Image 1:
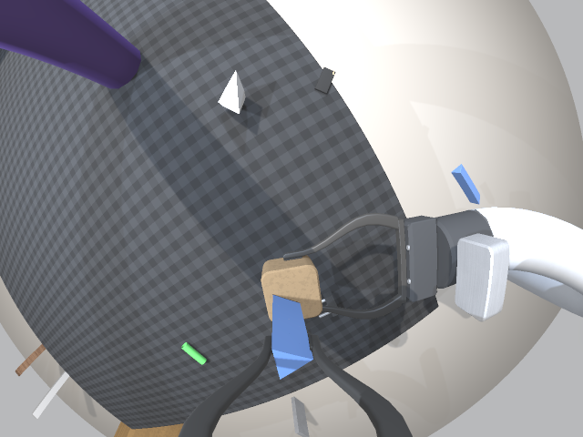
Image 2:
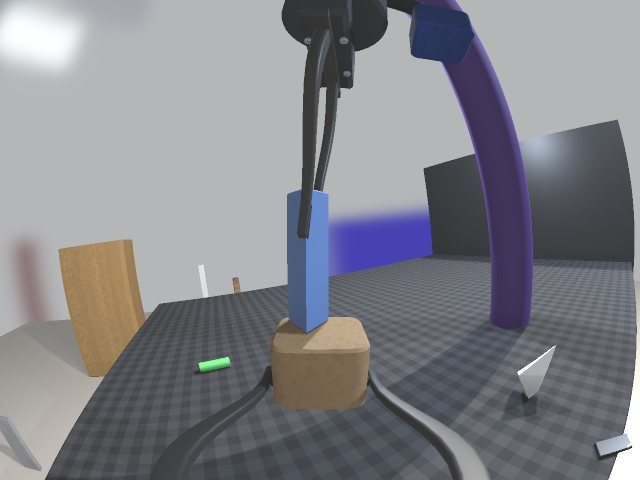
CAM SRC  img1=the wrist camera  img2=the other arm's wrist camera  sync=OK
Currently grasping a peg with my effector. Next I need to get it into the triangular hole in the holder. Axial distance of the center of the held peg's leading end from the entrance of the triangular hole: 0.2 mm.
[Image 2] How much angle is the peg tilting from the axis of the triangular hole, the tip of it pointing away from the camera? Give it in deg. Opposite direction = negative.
-1
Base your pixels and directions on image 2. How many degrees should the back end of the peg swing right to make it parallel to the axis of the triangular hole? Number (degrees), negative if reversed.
0
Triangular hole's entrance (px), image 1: (283, 305)
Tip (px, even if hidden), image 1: (283, 305)
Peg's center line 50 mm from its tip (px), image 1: (286, 340)
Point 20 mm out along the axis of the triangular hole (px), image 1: (284, 317)
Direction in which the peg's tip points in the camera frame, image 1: [-0.07, -0.09, 0.99]
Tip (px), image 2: (307, 324)
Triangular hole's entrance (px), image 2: (307, 324)
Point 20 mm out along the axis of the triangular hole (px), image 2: (307, 290)
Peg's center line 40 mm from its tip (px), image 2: (307, 254)
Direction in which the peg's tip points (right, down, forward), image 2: [0.00, 1.00, 0.04]
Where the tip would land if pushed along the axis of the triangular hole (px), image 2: (307, 324)
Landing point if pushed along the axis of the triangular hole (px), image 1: (283, 305)
